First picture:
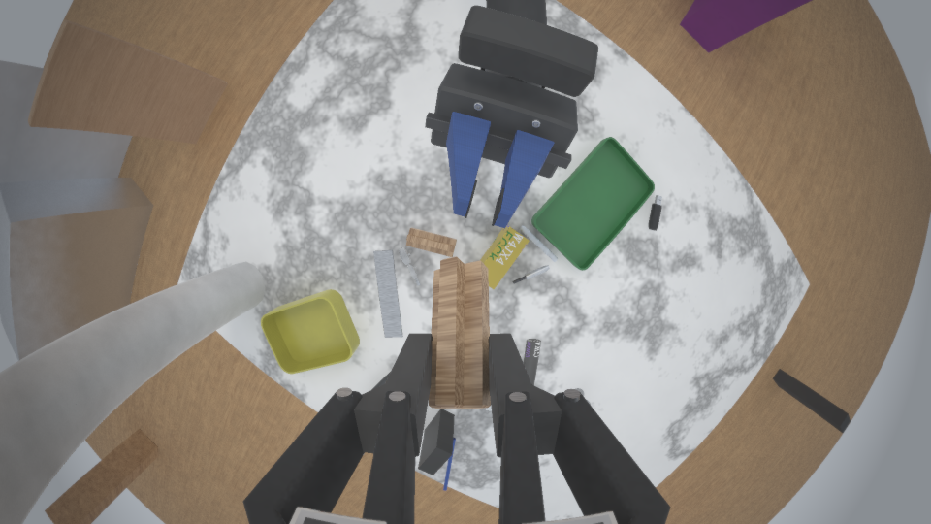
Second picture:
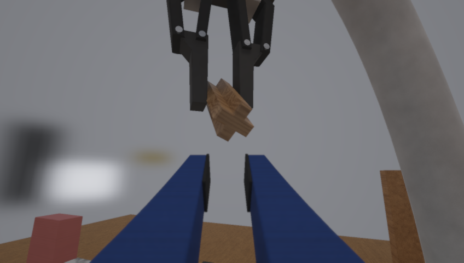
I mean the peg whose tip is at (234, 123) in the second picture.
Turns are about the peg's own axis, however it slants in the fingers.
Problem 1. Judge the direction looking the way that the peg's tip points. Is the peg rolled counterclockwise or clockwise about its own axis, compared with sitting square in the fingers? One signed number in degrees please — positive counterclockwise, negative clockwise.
25.6
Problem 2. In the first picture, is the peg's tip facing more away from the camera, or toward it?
away
